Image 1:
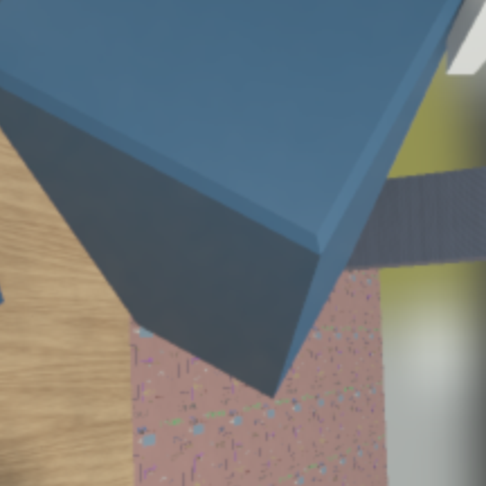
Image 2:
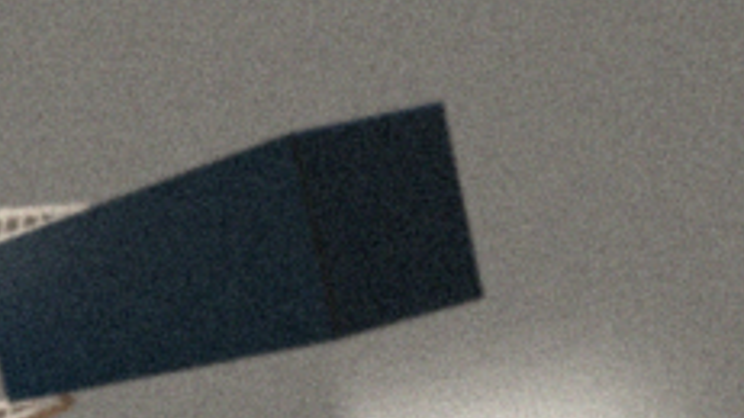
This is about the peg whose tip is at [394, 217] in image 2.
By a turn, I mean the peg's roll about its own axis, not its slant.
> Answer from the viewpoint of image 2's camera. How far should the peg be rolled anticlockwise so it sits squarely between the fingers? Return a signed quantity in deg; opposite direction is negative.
-26.9
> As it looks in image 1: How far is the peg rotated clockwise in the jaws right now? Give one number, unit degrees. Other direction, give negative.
26.9
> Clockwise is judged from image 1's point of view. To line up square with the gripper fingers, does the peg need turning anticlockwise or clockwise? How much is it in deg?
26.9° anticlockwise
